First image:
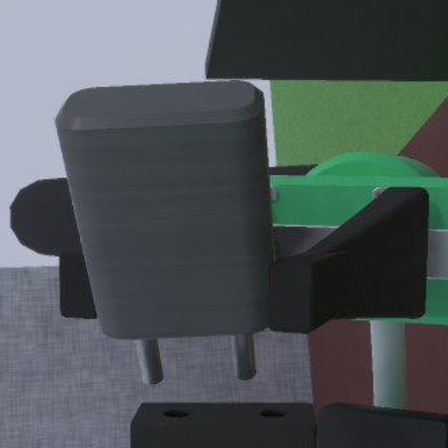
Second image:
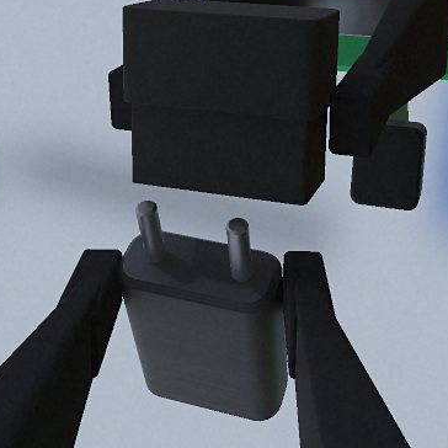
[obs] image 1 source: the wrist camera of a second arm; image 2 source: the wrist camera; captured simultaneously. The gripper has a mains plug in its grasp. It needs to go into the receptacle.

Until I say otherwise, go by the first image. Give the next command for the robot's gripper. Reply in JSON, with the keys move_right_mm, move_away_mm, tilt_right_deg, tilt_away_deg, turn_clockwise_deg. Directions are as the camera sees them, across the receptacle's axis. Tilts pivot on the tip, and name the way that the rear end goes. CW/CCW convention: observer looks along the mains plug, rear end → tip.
{"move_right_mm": 5.2, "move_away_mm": -6.8, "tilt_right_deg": 6, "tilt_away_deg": 27, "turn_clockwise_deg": -1}
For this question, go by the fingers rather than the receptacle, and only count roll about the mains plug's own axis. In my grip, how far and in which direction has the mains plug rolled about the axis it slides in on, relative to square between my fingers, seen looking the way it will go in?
17° counterclockwise
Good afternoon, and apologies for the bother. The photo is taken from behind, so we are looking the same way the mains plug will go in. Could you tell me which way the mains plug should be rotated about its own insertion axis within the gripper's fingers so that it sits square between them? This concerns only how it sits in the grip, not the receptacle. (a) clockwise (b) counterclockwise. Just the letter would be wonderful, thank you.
a
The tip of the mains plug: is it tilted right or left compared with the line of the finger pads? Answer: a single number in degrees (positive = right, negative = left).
-5
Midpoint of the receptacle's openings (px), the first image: (225, 413)
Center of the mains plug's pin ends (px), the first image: (199, 377)
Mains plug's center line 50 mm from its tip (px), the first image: (168, 155)
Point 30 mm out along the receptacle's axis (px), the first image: (225, 263)
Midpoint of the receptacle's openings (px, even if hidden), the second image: (229, 180)
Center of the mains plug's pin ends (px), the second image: (190, 215)
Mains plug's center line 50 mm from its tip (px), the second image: (213, 357)
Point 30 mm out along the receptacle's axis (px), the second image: (227, 318)
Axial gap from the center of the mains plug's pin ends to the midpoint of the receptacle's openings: 6 mm
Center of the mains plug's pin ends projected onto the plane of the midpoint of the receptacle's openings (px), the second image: (190, 187)
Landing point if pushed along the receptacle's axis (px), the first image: (199, 404)
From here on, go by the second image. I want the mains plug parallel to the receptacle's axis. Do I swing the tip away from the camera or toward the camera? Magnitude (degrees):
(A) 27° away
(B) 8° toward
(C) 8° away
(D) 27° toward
A
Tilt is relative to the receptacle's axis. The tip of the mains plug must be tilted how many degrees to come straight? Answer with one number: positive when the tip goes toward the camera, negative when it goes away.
-27°
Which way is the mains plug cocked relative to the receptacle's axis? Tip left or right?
Left
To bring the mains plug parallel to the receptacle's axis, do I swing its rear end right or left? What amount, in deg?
Left, 6°
